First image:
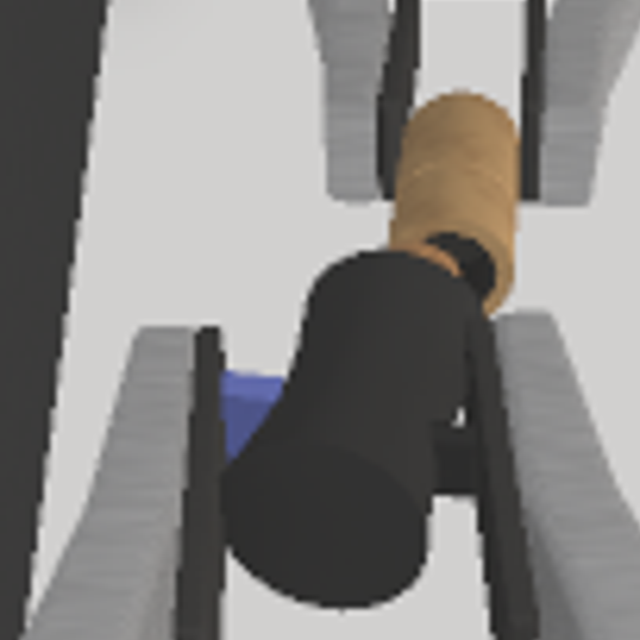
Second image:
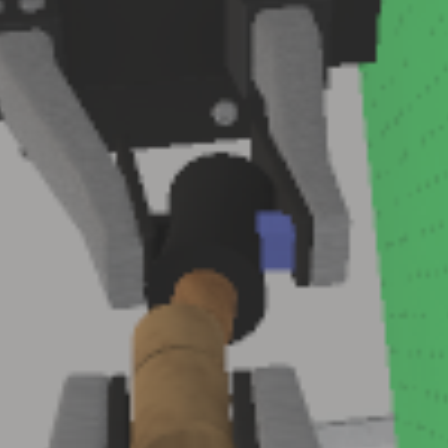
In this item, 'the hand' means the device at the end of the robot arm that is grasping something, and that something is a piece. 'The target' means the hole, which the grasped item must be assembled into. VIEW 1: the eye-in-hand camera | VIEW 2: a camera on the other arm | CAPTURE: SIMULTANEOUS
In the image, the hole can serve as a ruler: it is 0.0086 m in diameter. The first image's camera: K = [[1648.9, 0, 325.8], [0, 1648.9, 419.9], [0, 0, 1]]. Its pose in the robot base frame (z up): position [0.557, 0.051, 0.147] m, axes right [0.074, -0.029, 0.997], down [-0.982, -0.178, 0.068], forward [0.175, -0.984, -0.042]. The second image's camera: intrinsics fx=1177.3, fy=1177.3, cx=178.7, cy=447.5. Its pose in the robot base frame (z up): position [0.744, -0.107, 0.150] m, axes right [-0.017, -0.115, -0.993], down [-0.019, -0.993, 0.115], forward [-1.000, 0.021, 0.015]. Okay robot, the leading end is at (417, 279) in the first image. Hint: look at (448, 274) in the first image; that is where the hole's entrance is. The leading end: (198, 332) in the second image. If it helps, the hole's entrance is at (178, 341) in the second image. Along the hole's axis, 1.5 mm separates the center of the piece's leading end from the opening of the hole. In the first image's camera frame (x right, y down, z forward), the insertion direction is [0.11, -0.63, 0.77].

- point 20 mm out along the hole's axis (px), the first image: (434, 414)
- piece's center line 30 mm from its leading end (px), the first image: (331, 498)
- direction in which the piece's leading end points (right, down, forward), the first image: [0.26, -0.61, 0.75]
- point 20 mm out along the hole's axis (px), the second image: (174, 260)
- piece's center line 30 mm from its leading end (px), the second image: (220, 215)
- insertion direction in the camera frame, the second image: [0.02, 0.64, -0.77]
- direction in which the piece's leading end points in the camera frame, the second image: [-0.12, 0.64, -0.76]
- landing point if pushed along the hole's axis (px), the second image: (199, 339)
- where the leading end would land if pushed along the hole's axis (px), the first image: (418, 270)
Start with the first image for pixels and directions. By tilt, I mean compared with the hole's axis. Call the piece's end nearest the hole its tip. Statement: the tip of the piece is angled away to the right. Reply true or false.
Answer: true
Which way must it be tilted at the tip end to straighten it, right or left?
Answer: left
